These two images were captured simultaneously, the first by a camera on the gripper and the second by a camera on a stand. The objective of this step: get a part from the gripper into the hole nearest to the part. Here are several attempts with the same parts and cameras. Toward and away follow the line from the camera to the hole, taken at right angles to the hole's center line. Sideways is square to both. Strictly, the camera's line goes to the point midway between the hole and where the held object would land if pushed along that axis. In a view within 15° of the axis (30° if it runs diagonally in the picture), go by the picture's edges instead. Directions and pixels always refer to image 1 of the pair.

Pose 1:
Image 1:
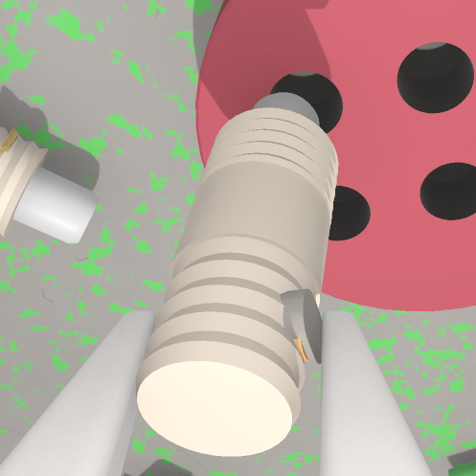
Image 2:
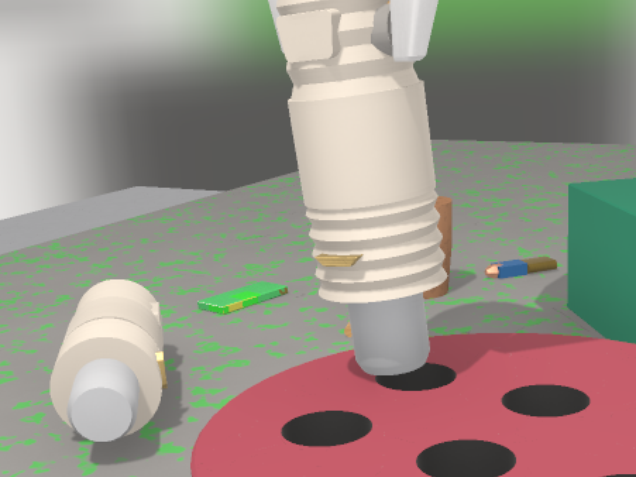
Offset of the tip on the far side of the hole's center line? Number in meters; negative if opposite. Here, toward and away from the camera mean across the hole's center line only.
+0.0032
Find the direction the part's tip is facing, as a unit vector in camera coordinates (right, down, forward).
[0.08, -0.67, 0.74]

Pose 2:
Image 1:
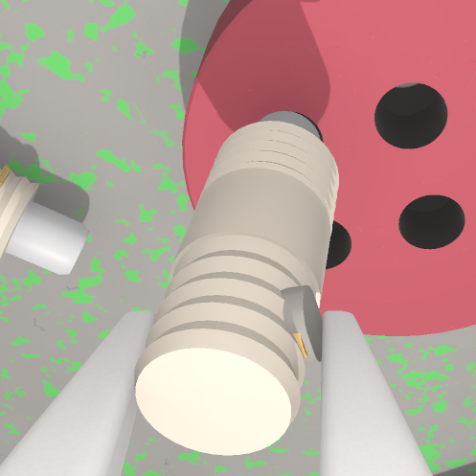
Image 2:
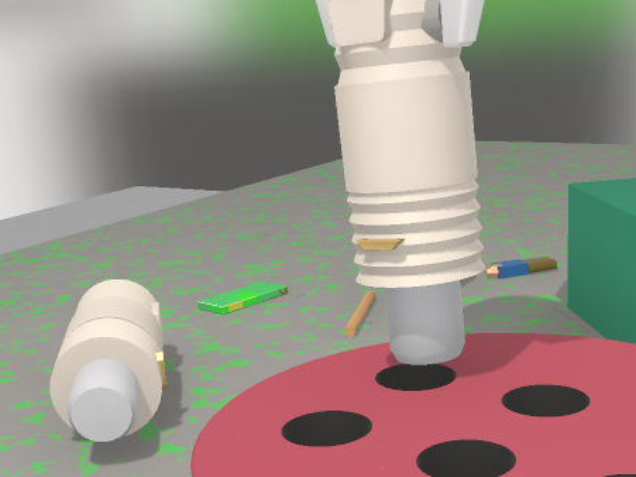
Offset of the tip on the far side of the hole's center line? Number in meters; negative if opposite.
-0.0045
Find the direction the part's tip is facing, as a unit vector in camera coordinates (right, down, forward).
[0.09, -0.60, 0.79]

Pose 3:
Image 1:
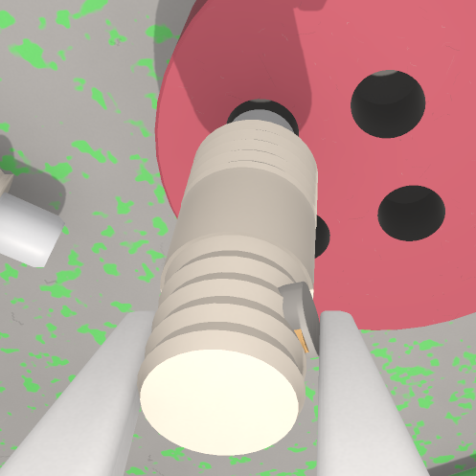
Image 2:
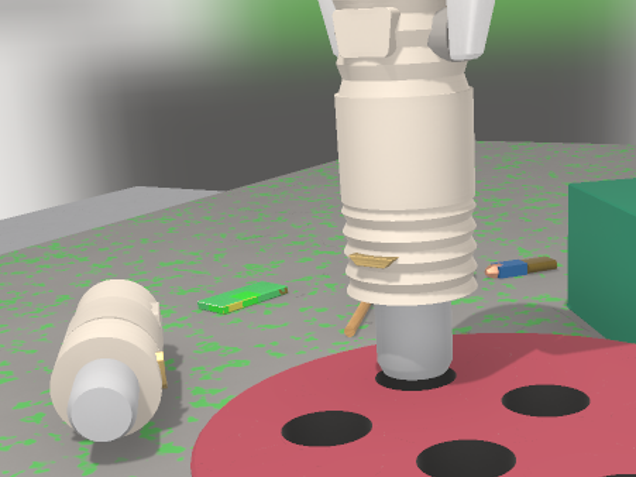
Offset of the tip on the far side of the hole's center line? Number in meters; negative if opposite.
0.0000
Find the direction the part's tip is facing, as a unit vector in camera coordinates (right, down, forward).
[0.00, -0.61, 0.79]

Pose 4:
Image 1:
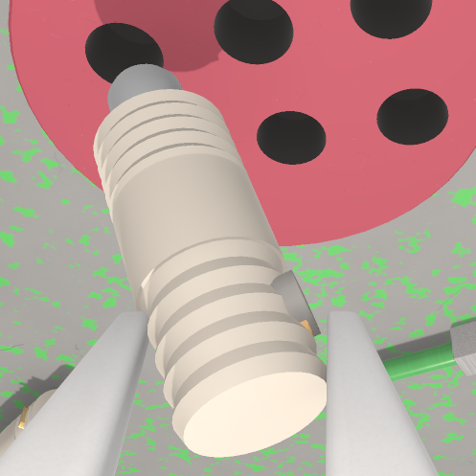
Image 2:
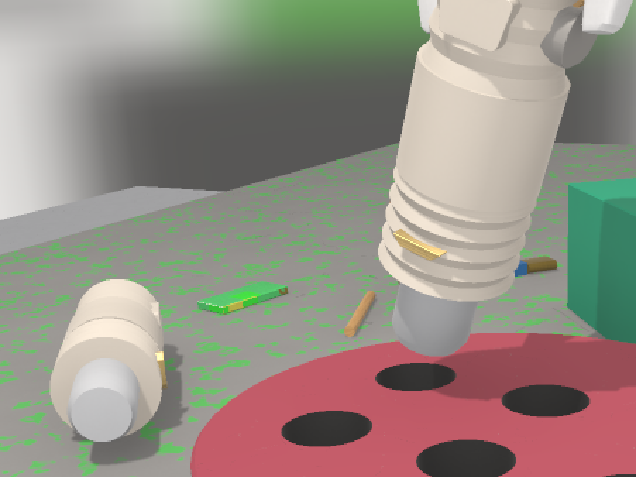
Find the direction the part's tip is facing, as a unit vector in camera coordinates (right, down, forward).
[-0.36, -0.73, 0.58]

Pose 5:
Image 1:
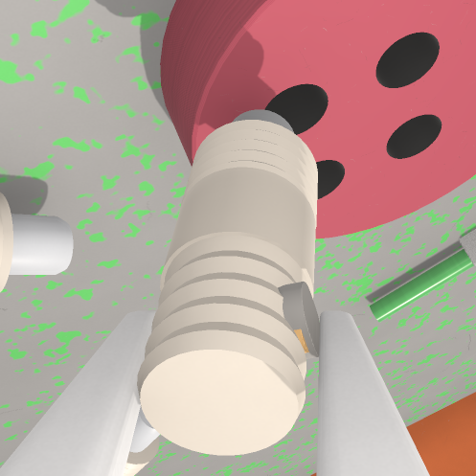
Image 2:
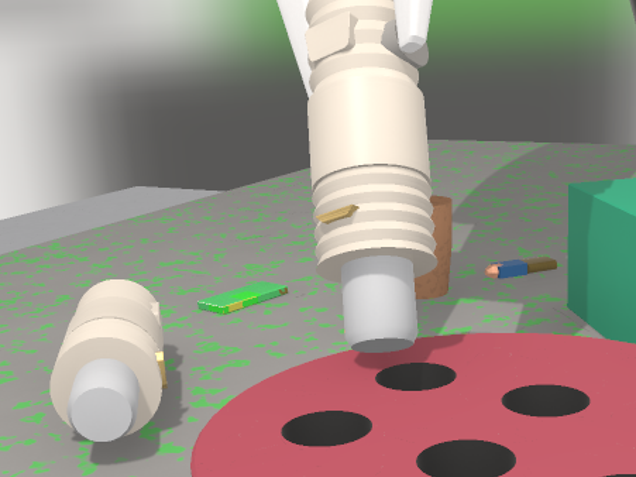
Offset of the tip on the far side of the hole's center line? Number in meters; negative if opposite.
-0.0043
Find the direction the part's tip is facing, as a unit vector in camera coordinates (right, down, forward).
[0.00, -0.61, 0.79]
